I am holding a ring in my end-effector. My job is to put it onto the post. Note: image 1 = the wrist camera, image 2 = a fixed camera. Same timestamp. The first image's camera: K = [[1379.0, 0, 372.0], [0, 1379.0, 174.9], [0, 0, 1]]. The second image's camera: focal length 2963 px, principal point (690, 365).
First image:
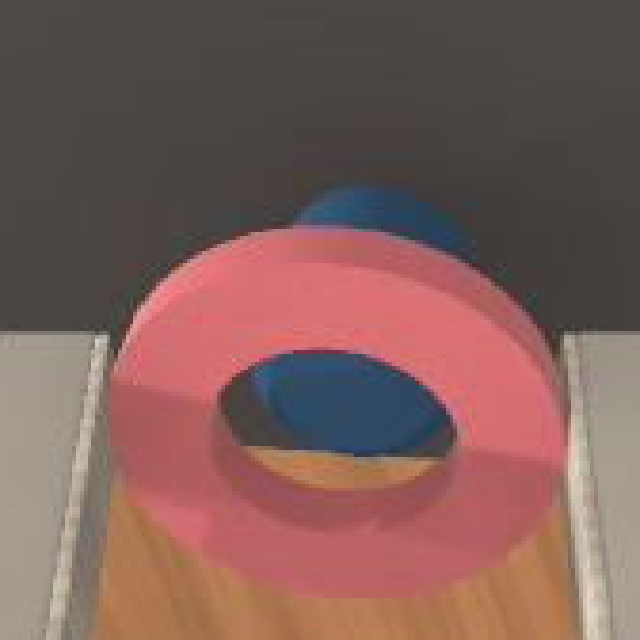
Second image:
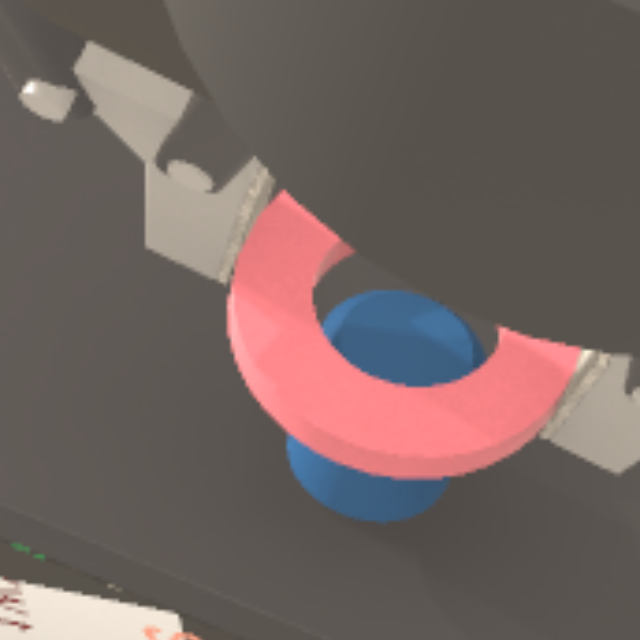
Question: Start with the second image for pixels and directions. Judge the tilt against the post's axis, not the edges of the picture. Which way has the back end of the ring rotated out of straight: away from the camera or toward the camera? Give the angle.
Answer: Toward the camera, 8°
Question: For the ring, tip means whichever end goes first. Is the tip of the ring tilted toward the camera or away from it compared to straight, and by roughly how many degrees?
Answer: Away from the camera, 8°
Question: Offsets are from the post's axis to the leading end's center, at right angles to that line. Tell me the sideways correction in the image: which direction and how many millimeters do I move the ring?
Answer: Right, 1.0 mm
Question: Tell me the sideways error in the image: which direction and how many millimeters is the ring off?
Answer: Left, 1.0 mm
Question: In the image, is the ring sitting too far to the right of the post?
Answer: No
